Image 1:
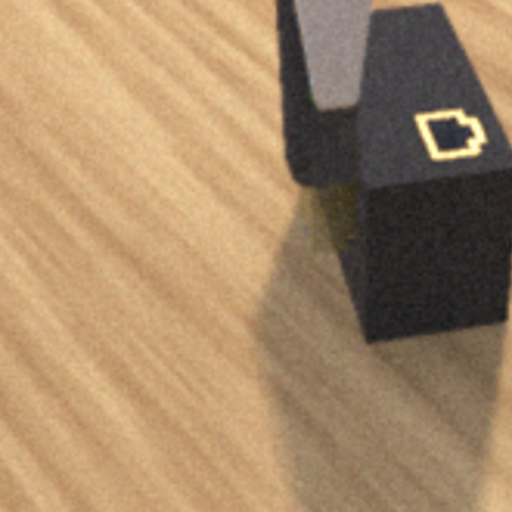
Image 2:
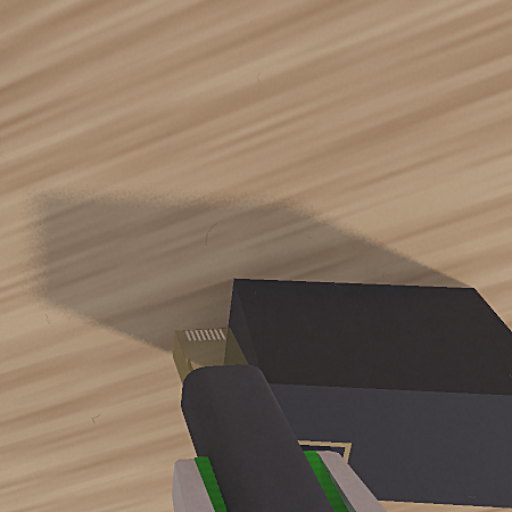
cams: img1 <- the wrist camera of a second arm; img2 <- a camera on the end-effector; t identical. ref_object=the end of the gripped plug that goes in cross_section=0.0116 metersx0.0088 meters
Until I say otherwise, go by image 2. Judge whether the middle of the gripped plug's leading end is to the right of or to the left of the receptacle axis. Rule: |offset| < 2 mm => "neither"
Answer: Left
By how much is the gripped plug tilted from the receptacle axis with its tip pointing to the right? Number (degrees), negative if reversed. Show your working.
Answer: Tip at (201, 341)
30 mm back along its center line: (246, 449)
If it were straight, that would be at (220, 448)
The difference has a component of 24.5 px to the right
At about 5.97 px/mm, that's 24.5 / 5.97 = 4.1 mm
Its rear end leans asin(4.1 / 30) = 8° that way, so its tip points to the left
Answer: -8
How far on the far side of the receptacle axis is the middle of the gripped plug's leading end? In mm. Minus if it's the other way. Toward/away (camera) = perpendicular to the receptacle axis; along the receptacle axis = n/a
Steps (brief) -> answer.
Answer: Image 2: tip at (201, 341), receptacle at (314, 457)
Image 1: tip at (324, 236), receptacle at (447, 134)
Let g be the gap along the axis, d the offset away from image 2's camera, and s the offset to the right in image 2
s ≈ -16.8 mm
In image 2 it looks -26.2 mm out along the axis: 0.72 g + 0.69 d + 0.04 s = -26.2
In image 1 it looks -21.9 mm across the axis (right is positive): 0.82 d - 0.58 s = -21.9
Solving: g = 1.5 mm, d = -38.6 mm
Answer: -38.6
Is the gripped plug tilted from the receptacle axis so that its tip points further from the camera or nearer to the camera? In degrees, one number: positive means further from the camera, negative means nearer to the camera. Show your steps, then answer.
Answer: Tip at (201, 341)
30 mm back along its center line: (246, 449)
If it were straight, that would be at (220, 448)
The difference has a component of 7.2 px further from the camera
At about 4.59 px/mm, that's 7.2 / 4.59 = 1.6 mm
Its rear end leans asin(1.6 / 30) = 3° that way, so its tip points nearer to the camera
Answer: -3
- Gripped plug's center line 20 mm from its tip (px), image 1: (320, 142)
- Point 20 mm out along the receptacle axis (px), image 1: (451, 52)
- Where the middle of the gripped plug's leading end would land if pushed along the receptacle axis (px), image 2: (200, 336)
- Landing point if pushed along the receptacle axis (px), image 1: (324, 244)
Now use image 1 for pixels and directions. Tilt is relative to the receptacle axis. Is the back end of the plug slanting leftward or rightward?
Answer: It slants leftward.
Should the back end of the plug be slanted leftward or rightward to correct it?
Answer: It should be slanted rightward.
